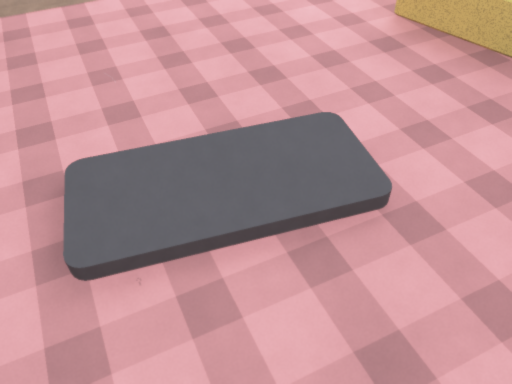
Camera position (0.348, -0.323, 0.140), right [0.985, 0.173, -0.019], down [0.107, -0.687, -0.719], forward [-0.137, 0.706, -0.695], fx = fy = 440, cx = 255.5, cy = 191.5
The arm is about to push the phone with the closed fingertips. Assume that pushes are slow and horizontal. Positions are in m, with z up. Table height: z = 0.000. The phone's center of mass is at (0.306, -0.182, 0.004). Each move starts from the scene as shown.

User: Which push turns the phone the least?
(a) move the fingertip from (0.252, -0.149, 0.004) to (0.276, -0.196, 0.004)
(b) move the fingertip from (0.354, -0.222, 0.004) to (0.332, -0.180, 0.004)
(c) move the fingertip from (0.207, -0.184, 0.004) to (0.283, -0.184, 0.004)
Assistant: (c)

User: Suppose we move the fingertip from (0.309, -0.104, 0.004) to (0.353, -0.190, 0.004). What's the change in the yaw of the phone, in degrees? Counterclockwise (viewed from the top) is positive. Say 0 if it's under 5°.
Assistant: -44

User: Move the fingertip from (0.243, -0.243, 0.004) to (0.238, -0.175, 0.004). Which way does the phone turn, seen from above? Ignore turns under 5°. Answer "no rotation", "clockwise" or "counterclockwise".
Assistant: clockwise

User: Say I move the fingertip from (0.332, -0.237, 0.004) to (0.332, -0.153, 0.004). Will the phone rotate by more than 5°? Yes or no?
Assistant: Yes

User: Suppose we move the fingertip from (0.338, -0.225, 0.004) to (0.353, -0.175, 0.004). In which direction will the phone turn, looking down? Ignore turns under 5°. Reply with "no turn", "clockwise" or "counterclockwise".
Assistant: counterclockwise

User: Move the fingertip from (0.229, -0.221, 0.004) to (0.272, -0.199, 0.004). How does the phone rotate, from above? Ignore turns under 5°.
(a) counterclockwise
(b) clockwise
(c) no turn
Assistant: c
